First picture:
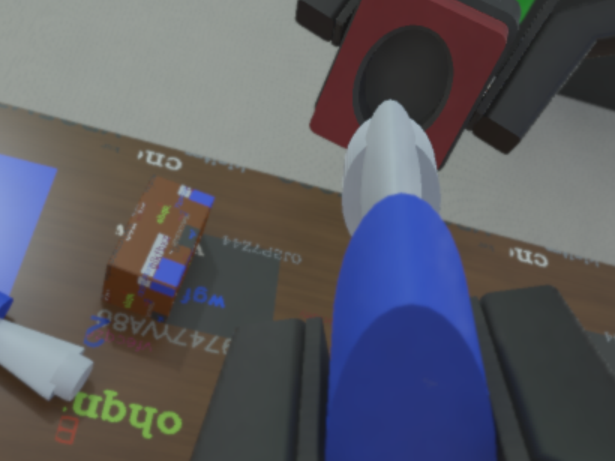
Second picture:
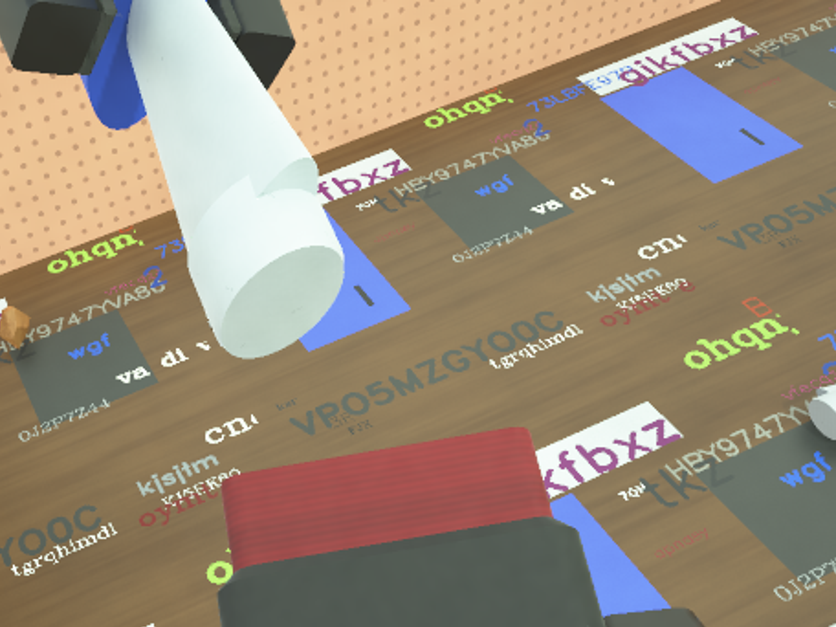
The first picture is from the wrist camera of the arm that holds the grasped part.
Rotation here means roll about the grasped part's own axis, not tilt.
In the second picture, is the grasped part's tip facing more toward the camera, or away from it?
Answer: Toward
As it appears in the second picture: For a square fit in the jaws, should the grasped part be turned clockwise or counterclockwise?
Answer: Clockwise
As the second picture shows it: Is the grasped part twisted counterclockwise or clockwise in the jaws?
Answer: Counterclockwise
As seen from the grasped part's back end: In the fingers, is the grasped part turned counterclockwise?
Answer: No
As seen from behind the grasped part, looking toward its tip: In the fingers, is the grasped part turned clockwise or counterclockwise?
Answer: Clockwise
